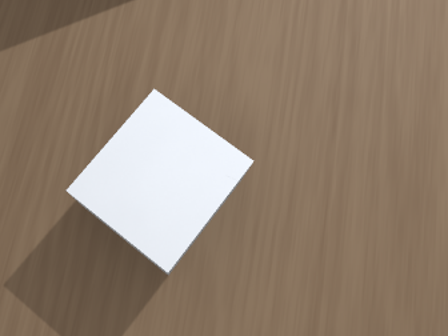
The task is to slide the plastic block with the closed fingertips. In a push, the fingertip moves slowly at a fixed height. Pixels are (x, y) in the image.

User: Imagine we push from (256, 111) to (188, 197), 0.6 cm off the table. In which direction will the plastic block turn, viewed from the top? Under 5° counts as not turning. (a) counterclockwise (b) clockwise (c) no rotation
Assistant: b
